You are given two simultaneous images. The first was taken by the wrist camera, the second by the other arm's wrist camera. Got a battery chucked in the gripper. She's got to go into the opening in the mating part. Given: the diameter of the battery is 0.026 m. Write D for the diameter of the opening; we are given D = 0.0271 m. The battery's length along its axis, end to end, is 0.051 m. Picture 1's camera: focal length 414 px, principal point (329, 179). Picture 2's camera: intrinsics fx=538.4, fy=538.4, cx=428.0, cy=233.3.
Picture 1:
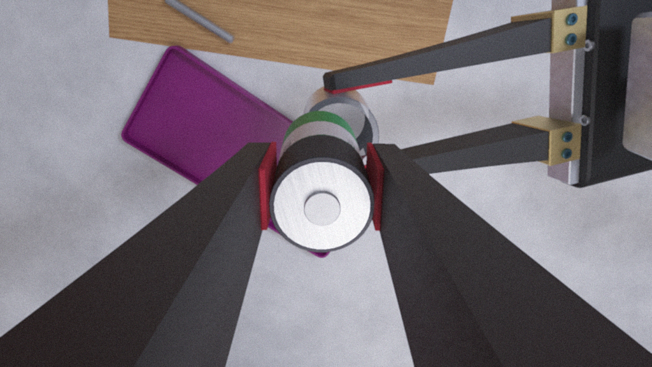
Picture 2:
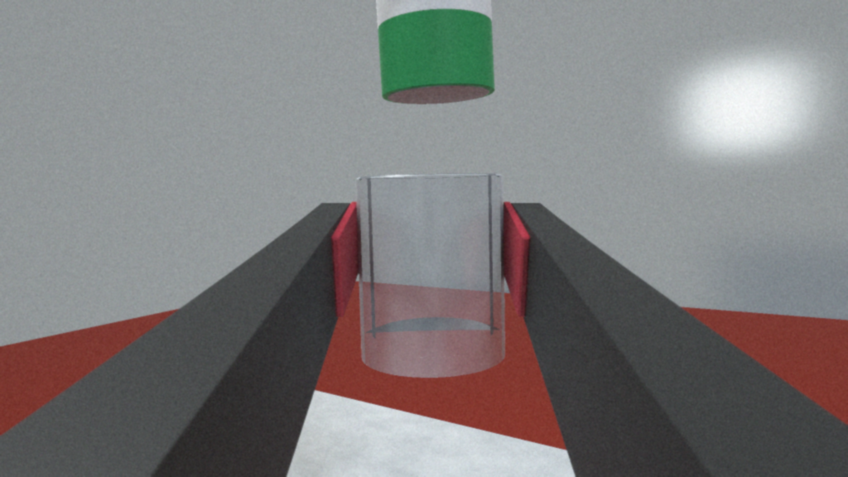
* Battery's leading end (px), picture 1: (319, 146)
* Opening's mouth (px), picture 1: (339, 137)
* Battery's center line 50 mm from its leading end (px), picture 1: (322, 207)
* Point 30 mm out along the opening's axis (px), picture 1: (342, 159)
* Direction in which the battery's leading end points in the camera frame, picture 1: [-0.03, -0.37, 0.93]
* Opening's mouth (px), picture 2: (429, 176)
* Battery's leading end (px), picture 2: (438, 96)
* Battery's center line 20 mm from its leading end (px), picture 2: (433, 6)
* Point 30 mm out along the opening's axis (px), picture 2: (425, 36)
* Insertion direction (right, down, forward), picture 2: [0.02, 1.00, 0.07]
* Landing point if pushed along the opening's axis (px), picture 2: (440, 177)
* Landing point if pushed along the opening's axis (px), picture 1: (320, 133)
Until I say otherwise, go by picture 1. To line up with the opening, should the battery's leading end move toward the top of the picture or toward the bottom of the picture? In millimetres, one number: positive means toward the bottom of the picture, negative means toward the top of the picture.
1.4
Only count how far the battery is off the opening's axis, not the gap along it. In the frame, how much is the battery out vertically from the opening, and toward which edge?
1.4 mm, toward the top edge
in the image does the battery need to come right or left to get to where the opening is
right
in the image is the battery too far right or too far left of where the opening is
too far left
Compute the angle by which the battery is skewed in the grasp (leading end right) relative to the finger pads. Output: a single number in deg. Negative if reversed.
-1
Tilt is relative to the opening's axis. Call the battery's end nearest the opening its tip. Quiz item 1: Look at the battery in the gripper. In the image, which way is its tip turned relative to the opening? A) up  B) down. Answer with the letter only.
A
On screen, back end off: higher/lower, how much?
Lower, 2°
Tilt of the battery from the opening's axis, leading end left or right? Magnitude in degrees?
Left, 1°
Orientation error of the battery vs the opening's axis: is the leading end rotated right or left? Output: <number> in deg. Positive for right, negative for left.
-1
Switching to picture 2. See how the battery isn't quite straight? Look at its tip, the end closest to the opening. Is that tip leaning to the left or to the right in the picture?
Right
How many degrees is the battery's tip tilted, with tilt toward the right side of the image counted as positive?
2°
